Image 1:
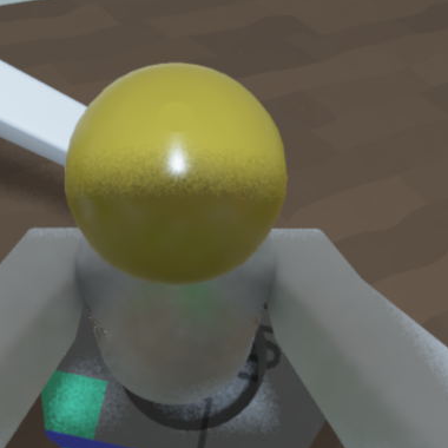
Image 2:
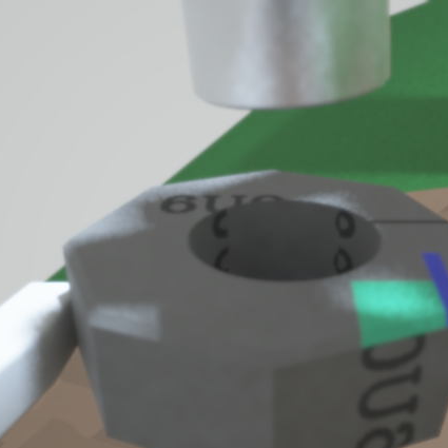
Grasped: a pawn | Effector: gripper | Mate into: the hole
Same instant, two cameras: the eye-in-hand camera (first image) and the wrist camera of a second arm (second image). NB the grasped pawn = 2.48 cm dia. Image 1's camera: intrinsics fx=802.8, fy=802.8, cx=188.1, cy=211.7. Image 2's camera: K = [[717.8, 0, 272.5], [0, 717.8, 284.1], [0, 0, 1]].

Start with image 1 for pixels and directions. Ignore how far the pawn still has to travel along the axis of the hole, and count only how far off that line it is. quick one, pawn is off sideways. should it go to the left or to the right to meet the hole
to the right
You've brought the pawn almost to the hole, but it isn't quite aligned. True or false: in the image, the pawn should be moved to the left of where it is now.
False
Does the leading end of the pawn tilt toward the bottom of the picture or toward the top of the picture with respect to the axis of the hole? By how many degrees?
Down, 5°
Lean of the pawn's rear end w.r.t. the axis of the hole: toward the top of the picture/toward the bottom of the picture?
Up
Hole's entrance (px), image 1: [191, 352]
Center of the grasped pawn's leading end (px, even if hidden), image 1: [175, 326]
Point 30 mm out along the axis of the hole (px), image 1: [193, 316]
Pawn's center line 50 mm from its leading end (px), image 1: [175, 181]
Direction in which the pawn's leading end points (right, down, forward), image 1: [-0.02, 0.43, 0.90]
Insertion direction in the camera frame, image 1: [-0.01, 0.35, 0.94]
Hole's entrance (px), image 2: [284, 236]
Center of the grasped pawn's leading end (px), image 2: [291, 83]
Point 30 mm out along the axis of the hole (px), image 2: [286, 18]
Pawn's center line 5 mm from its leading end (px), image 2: [288, 42]
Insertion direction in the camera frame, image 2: [0.00, 0.88, 0.48]
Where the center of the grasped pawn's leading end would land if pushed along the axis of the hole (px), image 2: [289, 244]
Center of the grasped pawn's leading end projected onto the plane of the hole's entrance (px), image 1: [176, 352]
